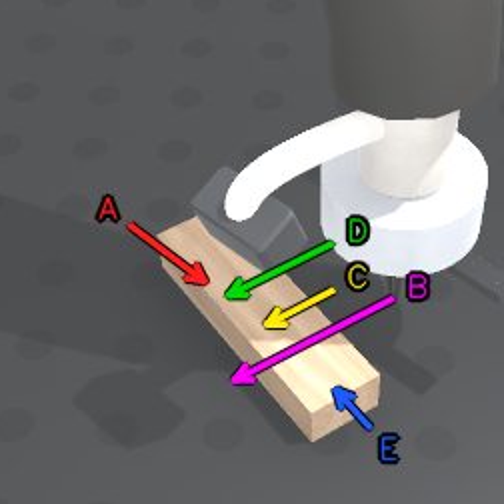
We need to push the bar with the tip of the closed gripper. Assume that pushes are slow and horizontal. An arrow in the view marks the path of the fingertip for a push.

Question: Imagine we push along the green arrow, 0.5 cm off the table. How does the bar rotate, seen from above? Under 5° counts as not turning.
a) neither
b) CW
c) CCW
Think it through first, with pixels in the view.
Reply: The push goes from (331, 244) to (229, 295).
In the view, it goes mostly left.
The center of mass is at (263, 317). Projected to the push's height, it's at (264, 326).
The push's line passes above the center of mass.
Pushing left, above the center of mass, turns it counterclockwise.
Answer: c
